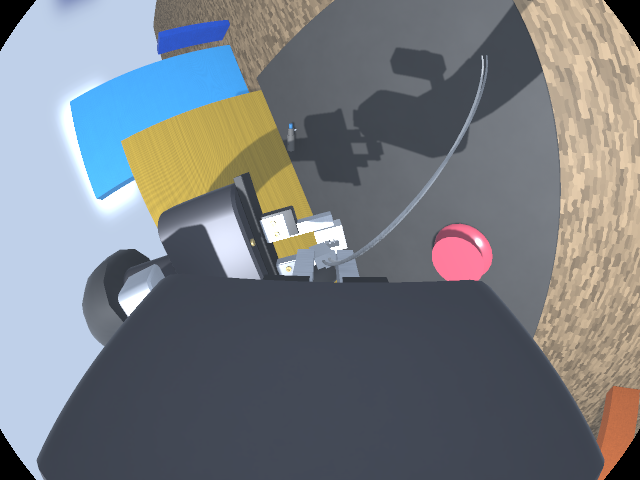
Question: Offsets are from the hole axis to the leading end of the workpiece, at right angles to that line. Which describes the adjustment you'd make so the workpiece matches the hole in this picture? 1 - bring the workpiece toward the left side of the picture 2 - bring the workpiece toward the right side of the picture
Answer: 2
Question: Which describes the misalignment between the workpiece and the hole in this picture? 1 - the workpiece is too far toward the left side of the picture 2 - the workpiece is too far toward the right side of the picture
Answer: 1
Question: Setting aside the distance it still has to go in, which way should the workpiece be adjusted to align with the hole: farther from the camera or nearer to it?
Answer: Farther
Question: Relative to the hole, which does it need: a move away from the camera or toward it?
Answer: away
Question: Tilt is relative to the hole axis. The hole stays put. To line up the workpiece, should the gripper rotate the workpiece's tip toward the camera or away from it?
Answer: Rotate the tip 8.9° toward the camera.
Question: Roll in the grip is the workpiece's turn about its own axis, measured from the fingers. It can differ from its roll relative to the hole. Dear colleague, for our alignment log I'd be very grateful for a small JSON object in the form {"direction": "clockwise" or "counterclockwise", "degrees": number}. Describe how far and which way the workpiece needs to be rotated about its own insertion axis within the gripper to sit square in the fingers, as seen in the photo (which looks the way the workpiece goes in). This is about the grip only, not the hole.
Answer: {"direction": "clockwise", "degrees": 19.4}
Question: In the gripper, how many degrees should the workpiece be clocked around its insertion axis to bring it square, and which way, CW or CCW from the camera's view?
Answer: 19.4° CW
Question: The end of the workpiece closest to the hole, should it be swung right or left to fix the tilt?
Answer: It should be swung right.
